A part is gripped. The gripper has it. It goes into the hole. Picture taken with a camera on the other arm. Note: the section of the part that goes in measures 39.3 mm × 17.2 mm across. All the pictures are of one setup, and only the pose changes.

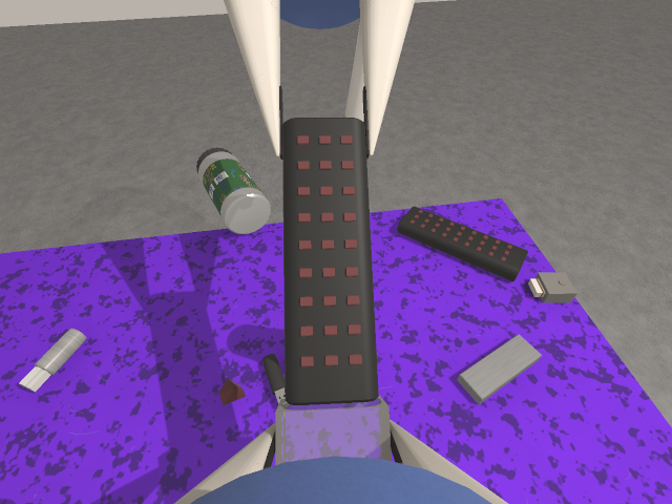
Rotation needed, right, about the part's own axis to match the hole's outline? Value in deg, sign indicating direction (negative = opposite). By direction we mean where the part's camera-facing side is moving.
0
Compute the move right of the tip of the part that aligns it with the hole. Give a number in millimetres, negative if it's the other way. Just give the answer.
0

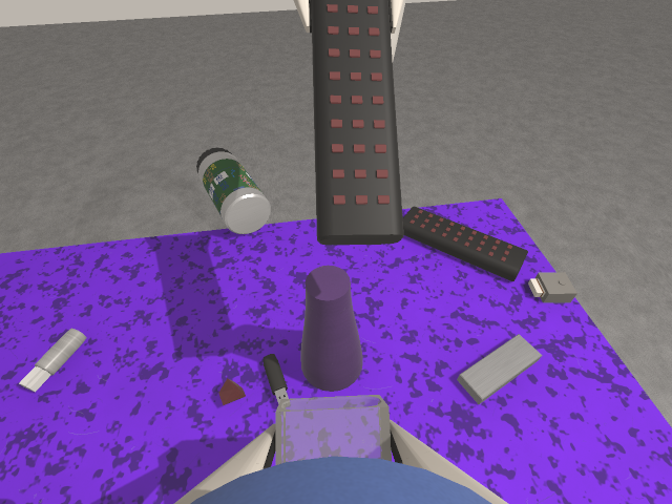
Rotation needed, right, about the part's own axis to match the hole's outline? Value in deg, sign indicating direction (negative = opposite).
-2
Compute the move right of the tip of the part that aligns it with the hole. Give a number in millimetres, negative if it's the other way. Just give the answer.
-15

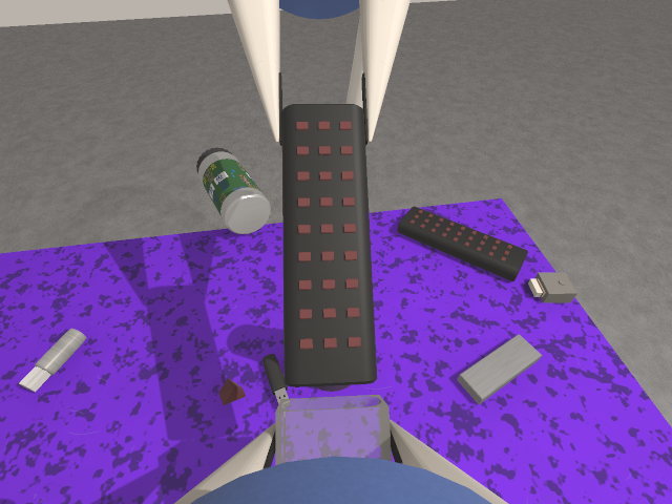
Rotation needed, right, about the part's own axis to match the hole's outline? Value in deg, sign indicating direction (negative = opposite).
0
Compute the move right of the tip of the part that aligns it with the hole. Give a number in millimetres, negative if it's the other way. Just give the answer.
0

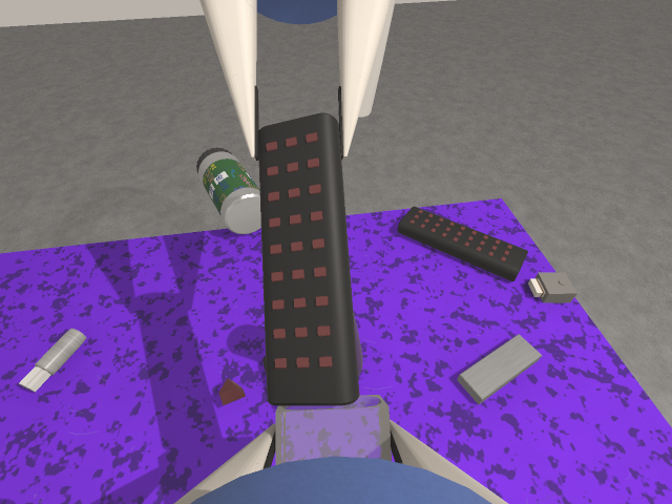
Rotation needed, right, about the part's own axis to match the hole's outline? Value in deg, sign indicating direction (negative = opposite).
20
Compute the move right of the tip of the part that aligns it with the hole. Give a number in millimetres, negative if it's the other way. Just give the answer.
8

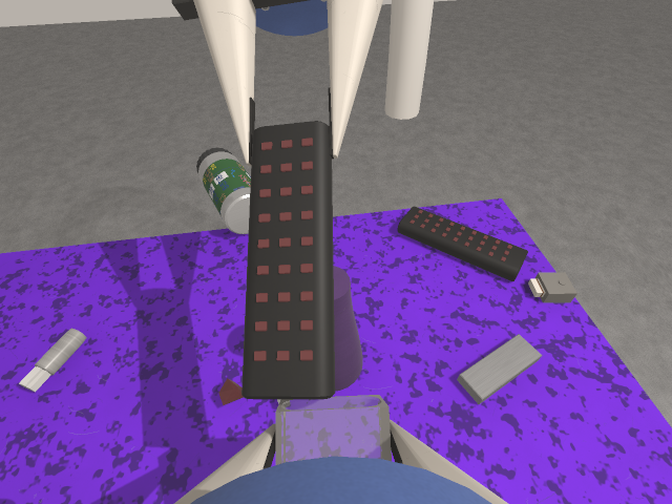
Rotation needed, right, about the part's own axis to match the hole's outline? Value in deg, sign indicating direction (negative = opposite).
12
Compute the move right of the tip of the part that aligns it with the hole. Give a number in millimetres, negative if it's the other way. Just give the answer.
18

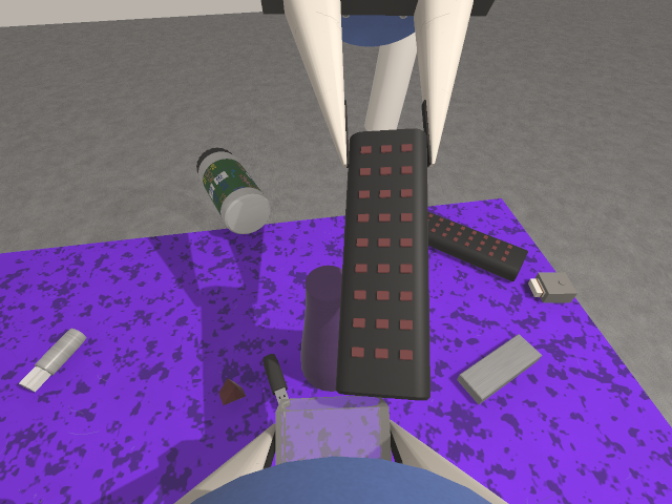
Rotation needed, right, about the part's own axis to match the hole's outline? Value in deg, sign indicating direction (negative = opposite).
14
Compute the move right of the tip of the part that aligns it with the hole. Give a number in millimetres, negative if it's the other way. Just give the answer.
-21

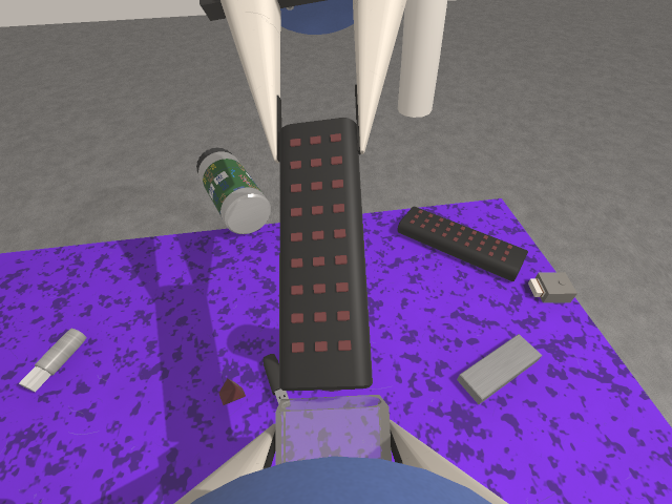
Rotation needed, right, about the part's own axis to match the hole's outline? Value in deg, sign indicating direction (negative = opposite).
11
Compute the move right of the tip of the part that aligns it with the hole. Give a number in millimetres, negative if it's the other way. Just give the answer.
2

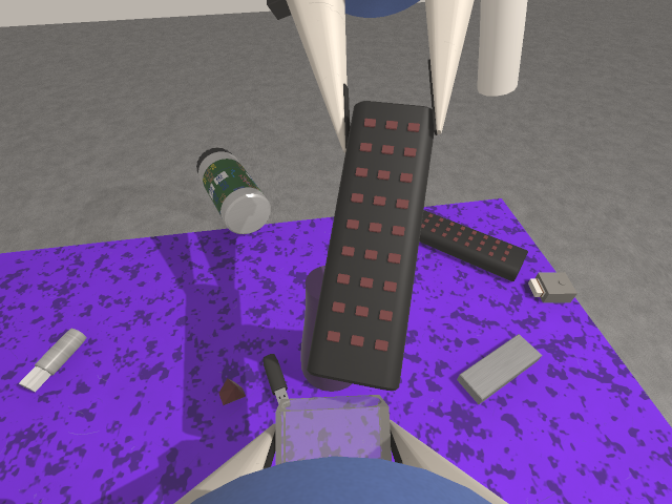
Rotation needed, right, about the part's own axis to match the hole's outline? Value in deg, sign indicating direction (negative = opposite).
9
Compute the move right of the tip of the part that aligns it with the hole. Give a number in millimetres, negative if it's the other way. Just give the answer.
-9
